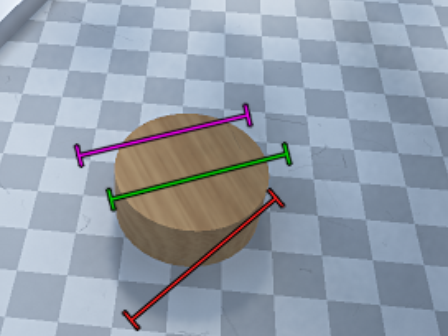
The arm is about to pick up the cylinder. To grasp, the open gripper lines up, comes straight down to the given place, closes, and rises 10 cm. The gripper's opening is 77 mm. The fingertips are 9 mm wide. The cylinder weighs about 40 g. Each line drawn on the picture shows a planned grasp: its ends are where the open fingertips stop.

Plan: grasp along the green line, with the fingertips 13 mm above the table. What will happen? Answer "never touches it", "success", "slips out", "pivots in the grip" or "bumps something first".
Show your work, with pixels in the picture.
Open fingertips: [111, 199] and [286, 154]
Way in: clear.
The fingers overlap it by 11 mm from their tips.
Width at the pads: 59 mm
Once gripped, the pads press on it head-on.
Weight: about 40 g
Center of mass: [189, 186], 3 mm horizontally from the middle of where it's gripped
The pads can hold that.
Answer: success
